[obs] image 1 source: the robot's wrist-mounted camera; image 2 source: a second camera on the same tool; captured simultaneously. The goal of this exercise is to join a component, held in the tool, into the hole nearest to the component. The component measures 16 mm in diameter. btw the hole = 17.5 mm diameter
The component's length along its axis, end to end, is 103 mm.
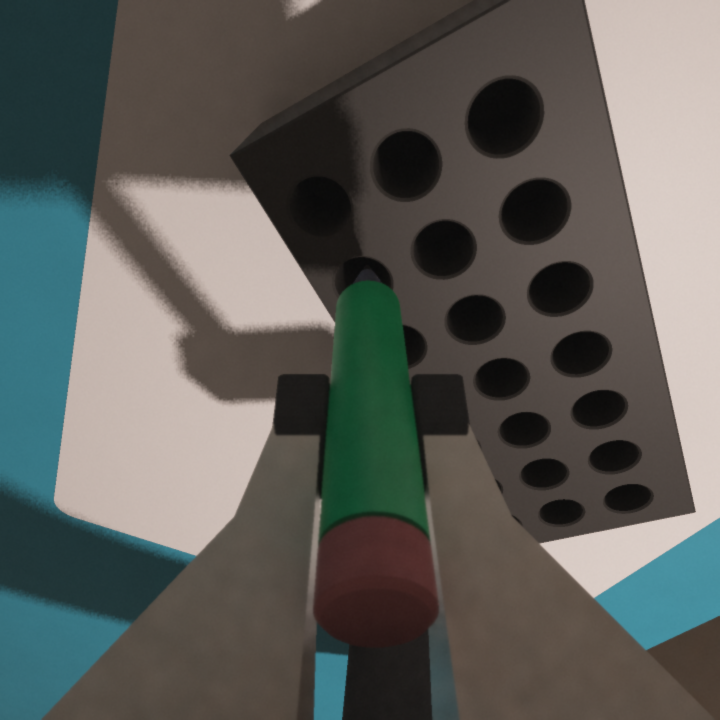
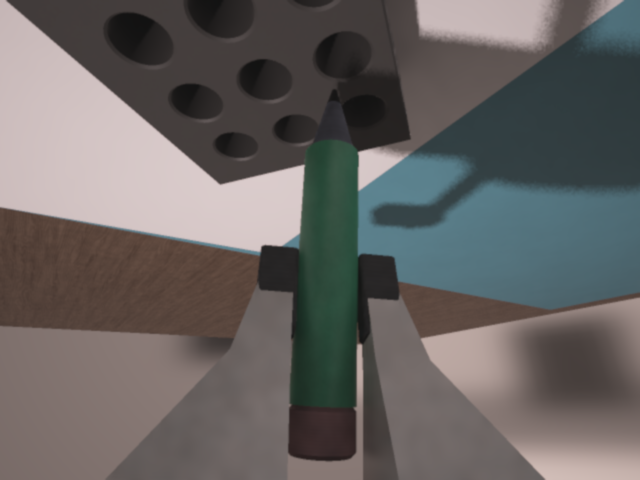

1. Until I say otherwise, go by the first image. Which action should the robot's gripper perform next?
Tilt the component's back end 4 deg left and 3 deg to the far side, pivoting on its leading end. Move the component 0.5 mm left and 8.4 mm to the far side. Then guide it straight in.
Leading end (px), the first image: (367, 267)
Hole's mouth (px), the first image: (362, 284)
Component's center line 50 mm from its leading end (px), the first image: (369, 369)
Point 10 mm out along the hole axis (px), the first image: (359, 301)
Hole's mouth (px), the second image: (343, 58)
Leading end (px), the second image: (334, 90)
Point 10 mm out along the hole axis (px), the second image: (345, 83)
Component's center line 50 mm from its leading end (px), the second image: (328, 235)
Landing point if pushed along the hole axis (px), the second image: (333, 78)
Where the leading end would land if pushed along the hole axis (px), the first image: (368, 259)

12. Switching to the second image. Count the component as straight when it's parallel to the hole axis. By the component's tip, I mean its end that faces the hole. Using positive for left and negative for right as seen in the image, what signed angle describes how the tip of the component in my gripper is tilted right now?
-5°

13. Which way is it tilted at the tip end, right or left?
right
